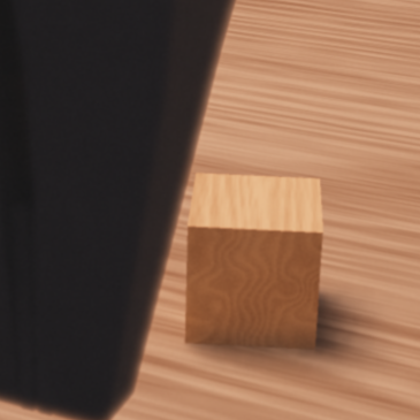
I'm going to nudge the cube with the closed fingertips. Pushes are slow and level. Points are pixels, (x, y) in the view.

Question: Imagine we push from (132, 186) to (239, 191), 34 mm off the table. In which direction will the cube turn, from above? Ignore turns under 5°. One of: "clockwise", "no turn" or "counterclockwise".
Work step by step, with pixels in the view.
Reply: In the view, it goes mostly right.
The center of mass is at (253, 259). Projected to the push's height, it's at (255, 216).
The push's line passes above the center of mass.
Pushing right, above the center of mass, turns it clockwise.
Answer: clockwise
